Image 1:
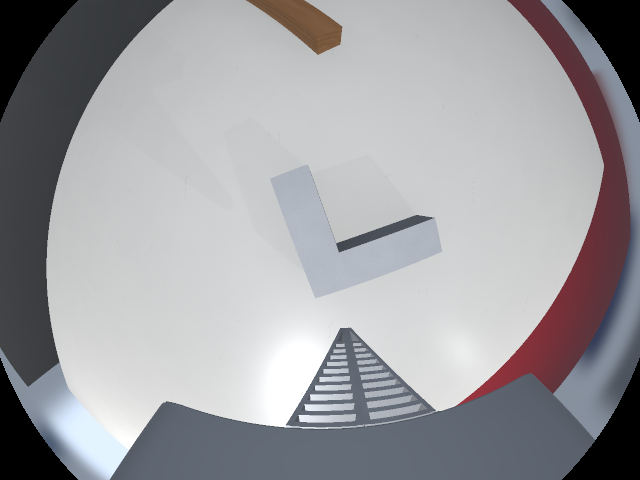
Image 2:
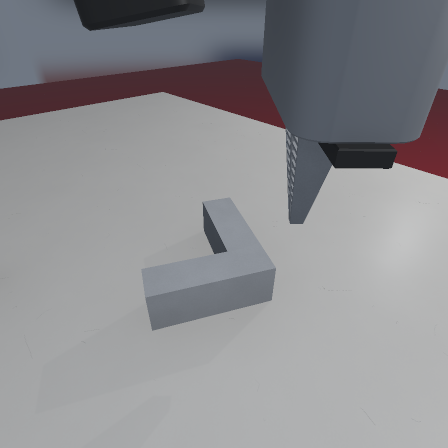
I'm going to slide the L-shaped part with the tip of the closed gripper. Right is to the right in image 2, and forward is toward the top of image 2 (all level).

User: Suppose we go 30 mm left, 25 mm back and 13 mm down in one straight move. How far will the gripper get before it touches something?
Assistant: All the way
